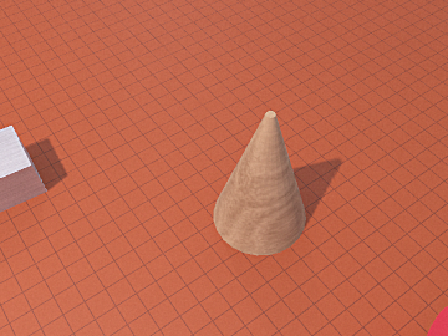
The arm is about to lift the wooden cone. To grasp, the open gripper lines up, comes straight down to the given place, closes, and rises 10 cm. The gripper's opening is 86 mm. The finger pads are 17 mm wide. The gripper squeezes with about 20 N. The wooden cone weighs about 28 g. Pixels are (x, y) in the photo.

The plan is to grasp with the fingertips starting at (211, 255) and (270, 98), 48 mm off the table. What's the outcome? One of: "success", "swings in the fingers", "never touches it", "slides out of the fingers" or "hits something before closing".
success
